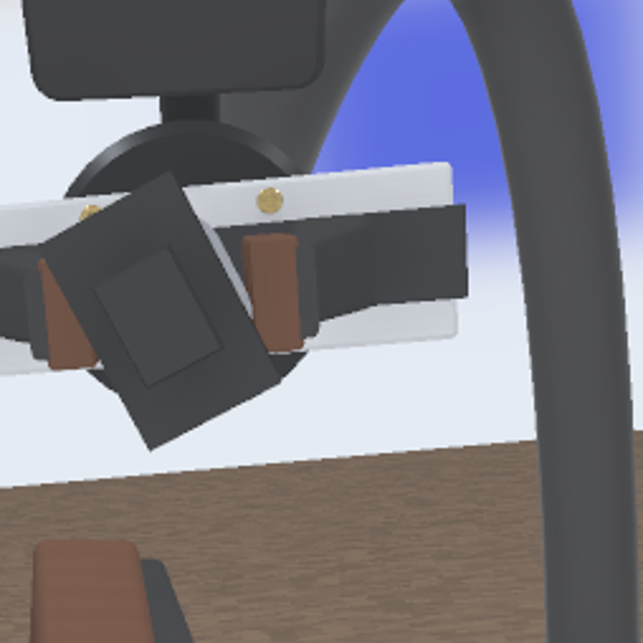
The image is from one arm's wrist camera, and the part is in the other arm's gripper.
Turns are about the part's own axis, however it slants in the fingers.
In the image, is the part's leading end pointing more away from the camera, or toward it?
Toward
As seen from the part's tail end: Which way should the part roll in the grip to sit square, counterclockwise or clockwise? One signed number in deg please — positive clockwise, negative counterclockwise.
-24
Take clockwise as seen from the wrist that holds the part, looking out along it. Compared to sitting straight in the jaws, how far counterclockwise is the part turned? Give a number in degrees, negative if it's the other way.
-24
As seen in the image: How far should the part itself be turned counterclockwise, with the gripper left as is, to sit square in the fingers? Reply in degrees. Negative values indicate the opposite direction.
-24
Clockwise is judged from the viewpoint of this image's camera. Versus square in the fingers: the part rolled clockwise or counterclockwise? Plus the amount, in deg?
Counterclockwise, 24°
